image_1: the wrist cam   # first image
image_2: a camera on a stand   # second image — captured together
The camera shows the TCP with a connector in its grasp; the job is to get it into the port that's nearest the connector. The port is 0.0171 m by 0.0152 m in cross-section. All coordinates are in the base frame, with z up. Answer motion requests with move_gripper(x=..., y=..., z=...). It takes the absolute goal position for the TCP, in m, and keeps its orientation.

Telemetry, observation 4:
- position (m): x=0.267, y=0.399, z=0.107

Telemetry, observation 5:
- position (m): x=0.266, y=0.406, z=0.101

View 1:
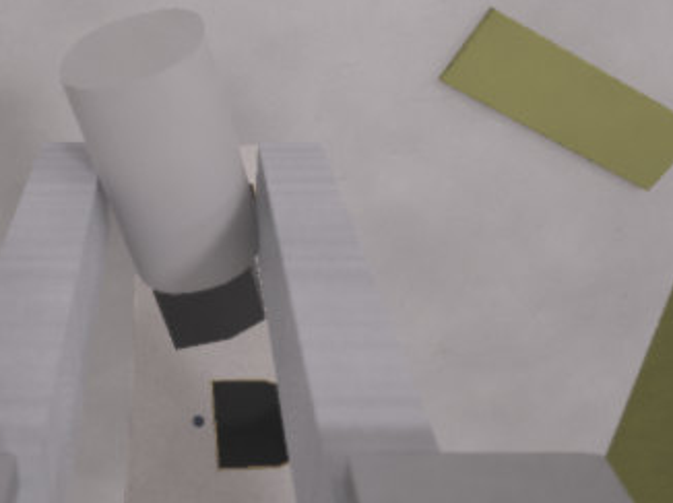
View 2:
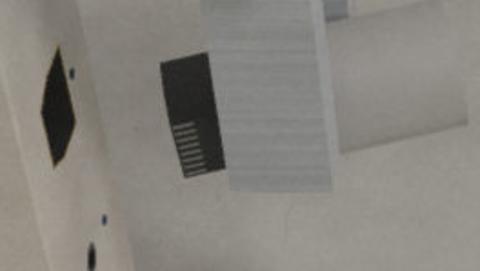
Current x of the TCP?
0.266
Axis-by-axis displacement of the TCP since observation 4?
x=-0.001, y=0.007, z=-0.006
